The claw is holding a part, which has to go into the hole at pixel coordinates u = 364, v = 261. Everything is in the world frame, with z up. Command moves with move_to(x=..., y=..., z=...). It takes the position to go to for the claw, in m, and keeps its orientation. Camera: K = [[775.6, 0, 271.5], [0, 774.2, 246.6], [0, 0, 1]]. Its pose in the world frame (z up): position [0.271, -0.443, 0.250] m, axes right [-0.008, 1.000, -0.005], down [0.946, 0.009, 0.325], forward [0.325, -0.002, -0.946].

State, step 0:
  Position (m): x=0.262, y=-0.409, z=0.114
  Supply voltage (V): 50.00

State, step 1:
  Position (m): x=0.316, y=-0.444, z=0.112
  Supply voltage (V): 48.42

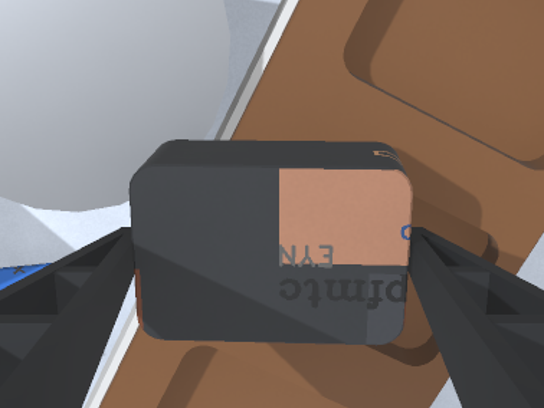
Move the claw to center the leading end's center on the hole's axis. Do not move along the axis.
move_to(x=0.325, y=-0.426, z=0.112)
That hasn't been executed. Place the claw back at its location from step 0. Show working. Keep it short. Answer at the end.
Now at x=0.316, y=-0.444, z=0.112
Move by x=-0.054, y=0.035, z=0.002
x: 0.316 - 0.054 = 0.262
y: -0.444 + 0.035 = -0.409
z: 0.112 + 0.002 = 0.114
Final answer: move_to(x=0.262, y=-0.409, z=0.114)
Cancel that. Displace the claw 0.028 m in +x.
move_to(x=0.344, y=-0.444, z=0.112)
